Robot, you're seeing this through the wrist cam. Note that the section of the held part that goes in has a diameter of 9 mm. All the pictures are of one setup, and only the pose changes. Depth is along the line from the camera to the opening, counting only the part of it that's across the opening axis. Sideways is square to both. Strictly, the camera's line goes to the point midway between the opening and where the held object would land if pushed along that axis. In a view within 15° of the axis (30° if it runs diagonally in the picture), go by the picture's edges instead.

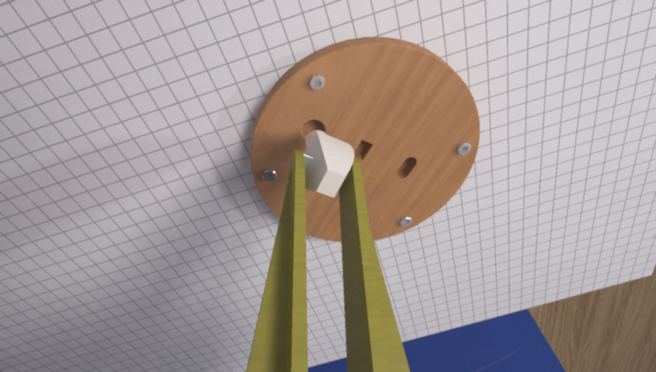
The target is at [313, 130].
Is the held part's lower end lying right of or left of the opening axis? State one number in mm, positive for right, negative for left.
0.6

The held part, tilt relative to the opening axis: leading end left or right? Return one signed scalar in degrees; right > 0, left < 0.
-3.2

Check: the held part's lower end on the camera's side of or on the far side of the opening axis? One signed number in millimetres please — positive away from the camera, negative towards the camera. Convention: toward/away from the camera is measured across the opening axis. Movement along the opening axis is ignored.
-1.4

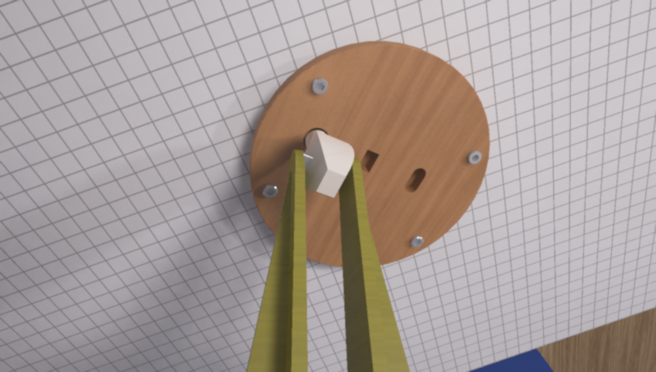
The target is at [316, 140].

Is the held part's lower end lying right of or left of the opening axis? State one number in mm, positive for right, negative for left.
0.0

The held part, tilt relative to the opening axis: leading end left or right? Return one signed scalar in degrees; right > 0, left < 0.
0.0

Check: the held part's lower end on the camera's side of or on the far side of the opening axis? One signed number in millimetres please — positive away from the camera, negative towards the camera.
0.0

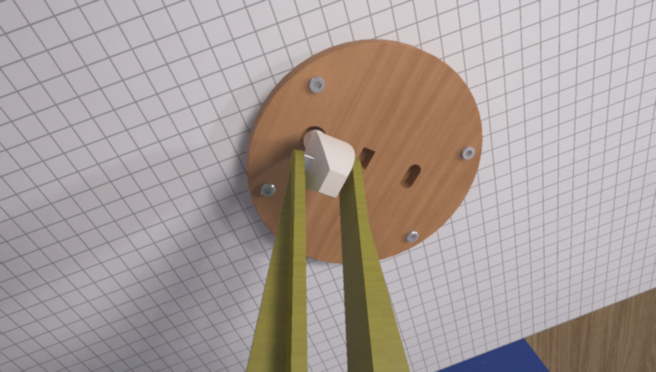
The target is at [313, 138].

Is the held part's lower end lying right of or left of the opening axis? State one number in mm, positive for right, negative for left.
0.1

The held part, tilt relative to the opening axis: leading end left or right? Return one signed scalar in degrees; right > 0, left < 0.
0.0

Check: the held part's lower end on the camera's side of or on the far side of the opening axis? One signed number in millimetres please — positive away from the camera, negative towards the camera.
0.2

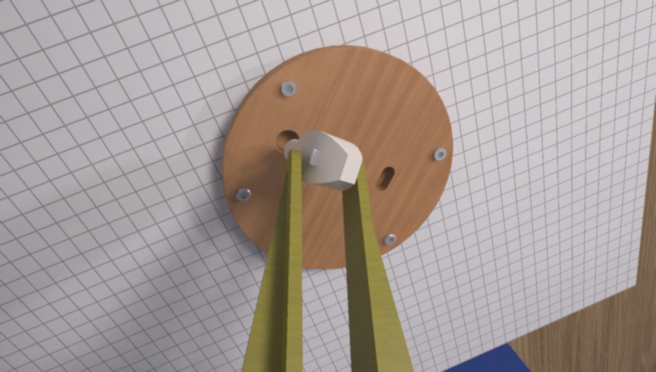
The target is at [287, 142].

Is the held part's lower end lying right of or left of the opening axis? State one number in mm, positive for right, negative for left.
0.8

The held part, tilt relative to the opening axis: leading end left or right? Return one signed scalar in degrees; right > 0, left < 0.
-23.2

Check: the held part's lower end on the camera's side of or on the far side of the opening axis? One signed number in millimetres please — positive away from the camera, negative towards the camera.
1.3

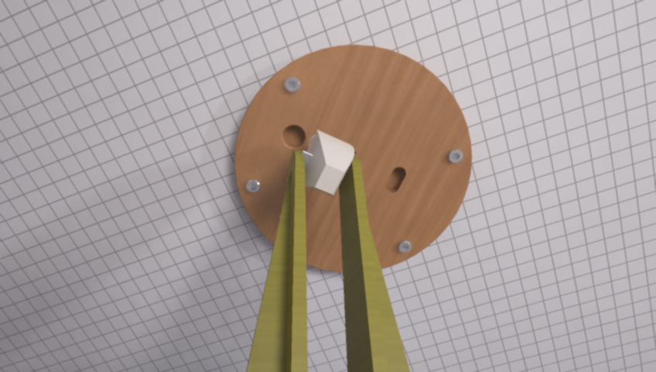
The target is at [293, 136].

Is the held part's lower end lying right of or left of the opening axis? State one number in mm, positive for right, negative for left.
11.4

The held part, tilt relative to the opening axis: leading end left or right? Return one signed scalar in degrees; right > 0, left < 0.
-7.1

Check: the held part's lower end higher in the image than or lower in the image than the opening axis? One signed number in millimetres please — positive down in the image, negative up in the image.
0.3

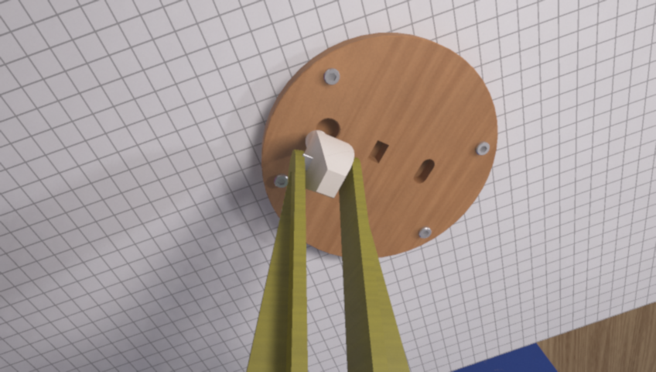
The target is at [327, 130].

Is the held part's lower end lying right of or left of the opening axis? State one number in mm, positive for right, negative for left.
-5.6

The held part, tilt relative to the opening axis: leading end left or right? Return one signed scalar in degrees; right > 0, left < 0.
0.0

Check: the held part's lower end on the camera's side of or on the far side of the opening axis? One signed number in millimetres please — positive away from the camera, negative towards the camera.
0.8

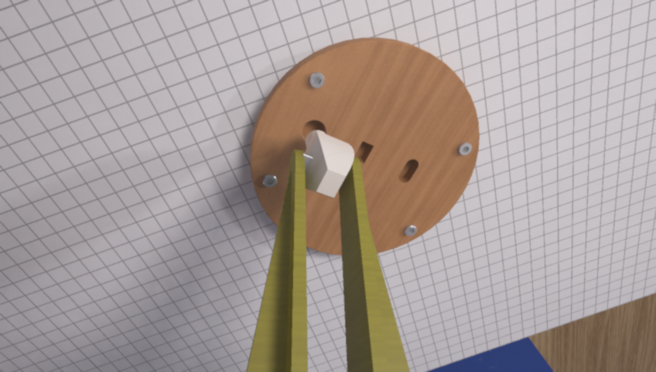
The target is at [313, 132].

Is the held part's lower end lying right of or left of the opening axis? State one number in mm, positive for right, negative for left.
-0.1

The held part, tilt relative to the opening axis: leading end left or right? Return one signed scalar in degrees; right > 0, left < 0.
0.0

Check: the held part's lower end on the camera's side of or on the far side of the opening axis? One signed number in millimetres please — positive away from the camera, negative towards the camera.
-0.1
